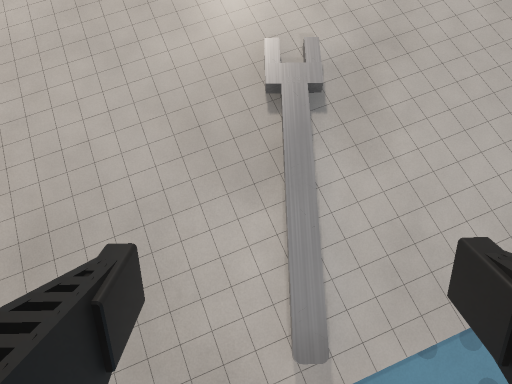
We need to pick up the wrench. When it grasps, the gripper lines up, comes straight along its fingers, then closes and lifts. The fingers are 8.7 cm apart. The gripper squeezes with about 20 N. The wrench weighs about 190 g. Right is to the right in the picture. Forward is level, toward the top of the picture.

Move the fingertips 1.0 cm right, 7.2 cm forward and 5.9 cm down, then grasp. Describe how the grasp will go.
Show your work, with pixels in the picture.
Open fingertips: (213, 152) and (388, 149)
Their height above the table: 1.1 cm
Way in: clear.
The fingers overlap it by 0.5 cm from their tips.
Width at the pads: 1.3 cm
Once gripped, the pads press on it head-on.
Weight: about 190 g
Center of mass: (298, 160)
The pads can hold that.
Answer: It's held firmly, and lifts cleanly.

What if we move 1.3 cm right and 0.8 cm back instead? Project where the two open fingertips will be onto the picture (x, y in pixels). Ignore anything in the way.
(186, 302) and (507, 297)

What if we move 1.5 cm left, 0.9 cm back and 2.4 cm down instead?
(112, 314) and (376, 310)

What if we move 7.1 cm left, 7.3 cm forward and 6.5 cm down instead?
(57, 156) and (225, 153)

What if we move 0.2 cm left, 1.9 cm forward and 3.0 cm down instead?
(166, 239) and (399, 235)

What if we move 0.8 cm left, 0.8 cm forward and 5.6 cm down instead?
(163, 280) and (368, 277)

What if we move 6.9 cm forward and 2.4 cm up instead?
(145, 20) and (441, 14)
